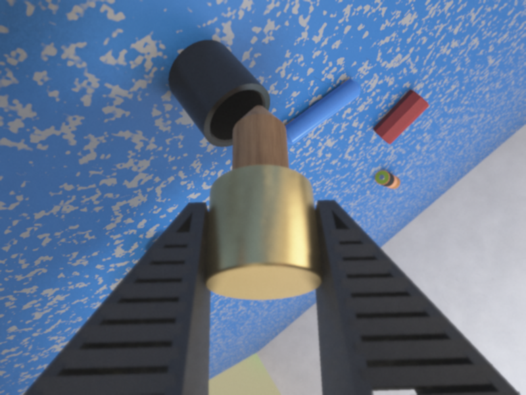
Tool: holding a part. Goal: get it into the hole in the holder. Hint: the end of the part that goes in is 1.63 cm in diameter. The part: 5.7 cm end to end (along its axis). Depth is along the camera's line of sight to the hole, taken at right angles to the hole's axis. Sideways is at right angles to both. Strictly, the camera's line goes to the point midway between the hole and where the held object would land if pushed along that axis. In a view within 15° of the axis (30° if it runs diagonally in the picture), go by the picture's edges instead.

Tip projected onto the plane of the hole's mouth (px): [254, 104]
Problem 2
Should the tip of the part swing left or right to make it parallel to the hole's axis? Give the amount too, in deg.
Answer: 28° left
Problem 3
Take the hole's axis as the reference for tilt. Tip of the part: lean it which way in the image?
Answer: Left
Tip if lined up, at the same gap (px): [242, 122]
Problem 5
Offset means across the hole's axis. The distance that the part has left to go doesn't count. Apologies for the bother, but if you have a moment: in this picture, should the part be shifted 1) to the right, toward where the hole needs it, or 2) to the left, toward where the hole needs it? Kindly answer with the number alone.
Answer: 2
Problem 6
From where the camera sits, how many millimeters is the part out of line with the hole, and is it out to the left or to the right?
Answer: 6.6 mm, to the right
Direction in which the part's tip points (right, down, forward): [-0.03, -0.86, 0.51]
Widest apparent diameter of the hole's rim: 62 px
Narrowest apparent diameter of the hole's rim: 38 px
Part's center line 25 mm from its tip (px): [260, 174]
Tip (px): [259, 109]
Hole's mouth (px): [238, 117]
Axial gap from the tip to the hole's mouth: 2.8 mm
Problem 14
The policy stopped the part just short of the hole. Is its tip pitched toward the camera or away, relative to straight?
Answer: Its tip is pitched away from the camera.
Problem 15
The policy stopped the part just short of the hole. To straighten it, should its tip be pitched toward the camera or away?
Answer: Its tip should be pitched toward the camera.
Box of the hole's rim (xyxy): [211, 91, 263, 141]
